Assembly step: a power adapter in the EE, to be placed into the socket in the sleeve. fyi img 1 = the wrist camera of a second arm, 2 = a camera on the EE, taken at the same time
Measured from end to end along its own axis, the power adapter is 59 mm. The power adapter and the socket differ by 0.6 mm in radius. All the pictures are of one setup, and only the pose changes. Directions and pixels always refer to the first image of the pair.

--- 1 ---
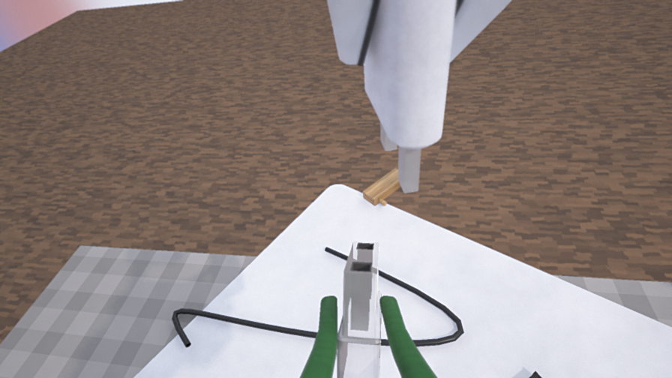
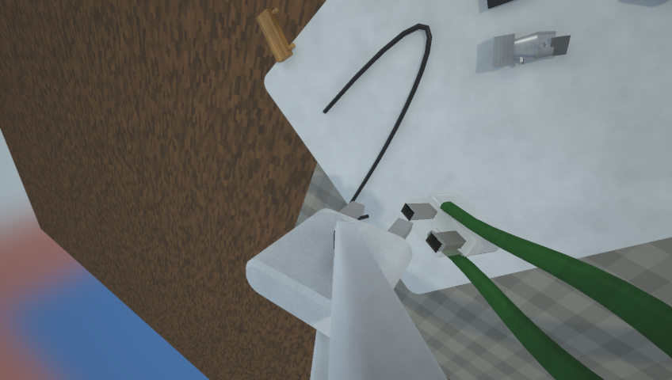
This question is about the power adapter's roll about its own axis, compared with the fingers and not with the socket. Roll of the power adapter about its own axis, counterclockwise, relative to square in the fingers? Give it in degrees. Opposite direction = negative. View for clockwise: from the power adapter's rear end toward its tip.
3
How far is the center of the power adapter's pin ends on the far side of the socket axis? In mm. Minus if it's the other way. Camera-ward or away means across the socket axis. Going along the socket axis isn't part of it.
-0.6
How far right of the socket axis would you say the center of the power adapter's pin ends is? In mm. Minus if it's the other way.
9.8
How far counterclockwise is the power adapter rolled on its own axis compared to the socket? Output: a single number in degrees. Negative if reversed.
14
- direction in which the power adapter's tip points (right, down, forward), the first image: [0.09, 0.77, 0.63]

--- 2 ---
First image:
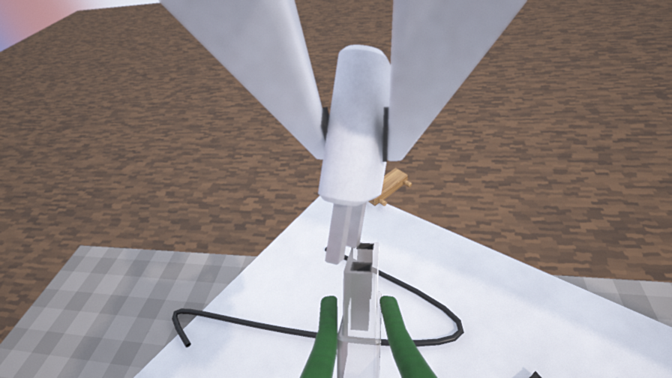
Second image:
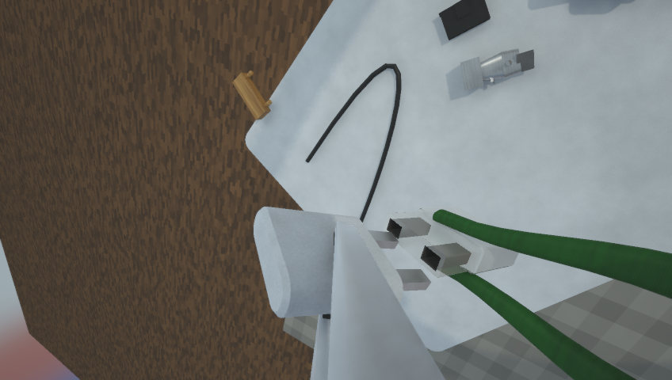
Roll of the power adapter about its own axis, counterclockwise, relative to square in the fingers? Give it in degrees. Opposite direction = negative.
-9
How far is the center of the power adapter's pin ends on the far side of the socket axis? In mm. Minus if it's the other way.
-1.8
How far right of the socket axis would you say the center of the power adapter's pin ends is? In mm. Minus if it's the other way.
-6.3
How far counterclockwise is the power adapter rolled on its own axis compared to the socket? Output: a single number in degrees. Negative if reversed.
-9
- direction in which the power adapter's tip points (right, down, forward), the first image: [-0.15, 0.98, 0.10]

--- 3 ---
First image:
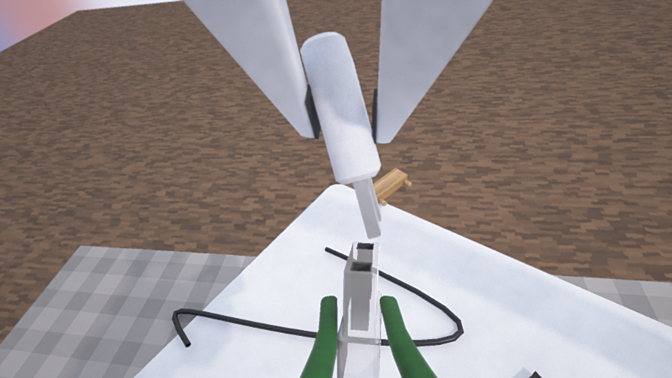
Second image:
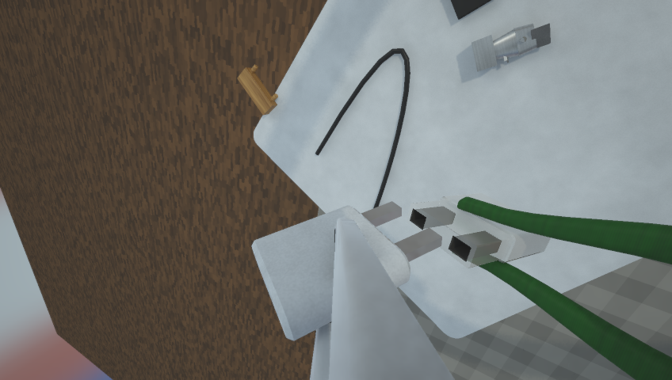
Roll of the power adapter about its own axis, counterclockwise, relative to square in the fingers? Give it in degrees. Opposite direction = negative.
0
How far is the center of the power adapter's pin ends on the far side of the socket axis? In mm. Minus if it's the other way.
4.4
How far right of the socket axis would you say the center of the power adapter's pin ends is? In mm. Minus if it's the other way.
3.8
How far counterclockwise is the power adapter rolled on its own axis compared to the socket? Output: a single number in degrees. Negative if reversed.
0
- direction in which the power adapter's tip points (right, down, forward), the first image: [0.27, 0.96, 0.07]
